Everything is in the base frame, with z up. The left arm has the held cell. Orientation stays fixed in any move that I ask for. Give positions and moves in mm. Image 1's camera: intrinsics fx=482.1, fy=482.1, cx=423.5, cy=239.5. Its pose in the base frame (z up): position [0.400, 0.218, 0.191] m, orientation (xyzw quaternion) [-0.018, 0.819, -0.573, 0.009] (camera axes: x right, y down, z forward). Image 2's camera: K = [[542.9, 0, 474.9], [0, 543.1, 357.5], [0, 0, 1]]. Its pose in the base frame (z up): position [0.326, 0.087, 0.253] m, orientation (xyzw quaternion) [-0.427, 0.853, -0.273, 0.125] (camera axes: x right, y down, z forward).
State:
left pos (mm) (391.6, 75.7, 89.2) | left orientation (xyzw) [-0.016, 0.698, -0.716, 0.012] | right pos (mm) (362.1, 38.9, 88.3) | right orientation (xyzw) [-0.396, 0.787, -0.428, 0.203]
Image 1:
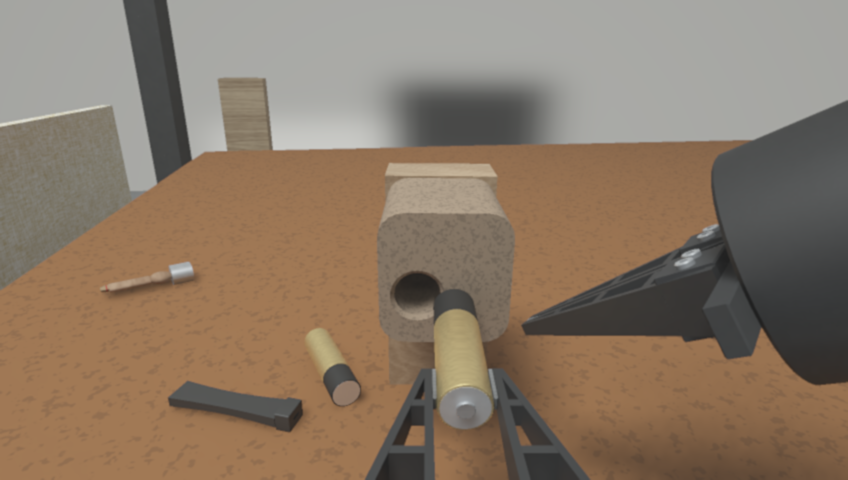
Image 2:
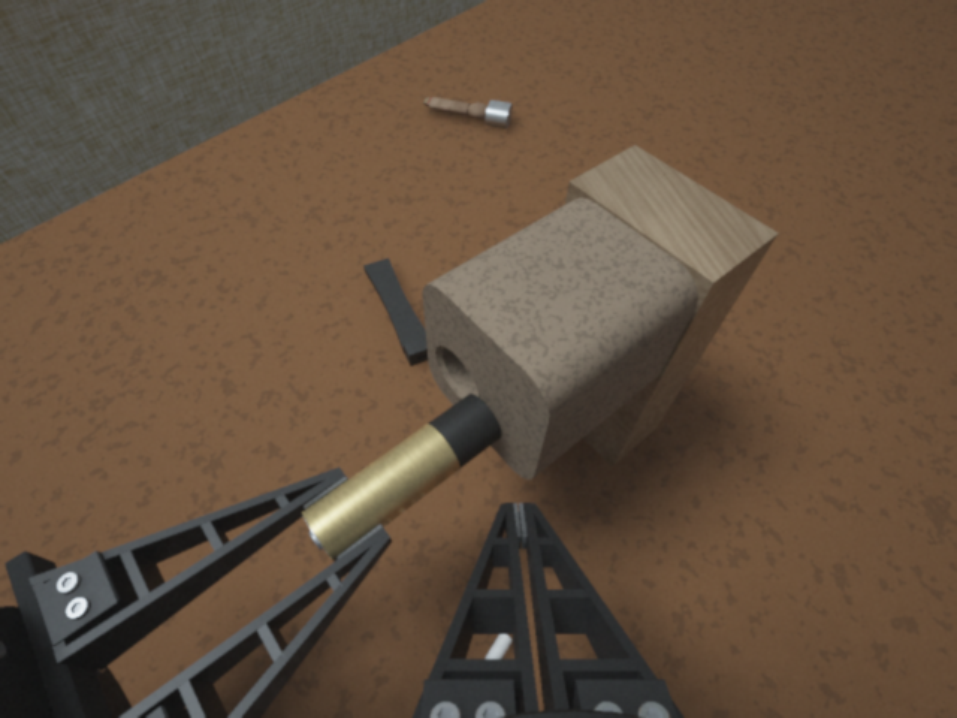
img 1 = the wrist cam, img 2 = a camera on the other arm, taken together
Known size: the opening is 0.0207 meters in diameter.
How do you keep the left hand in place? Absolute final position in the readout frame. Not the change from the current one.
(391.6, 75.7, 89.2)
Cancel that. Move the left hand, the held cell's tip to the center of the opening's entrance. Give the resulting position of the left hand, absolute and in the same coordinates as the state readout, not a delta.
(407.7, 76.0, 94.3)
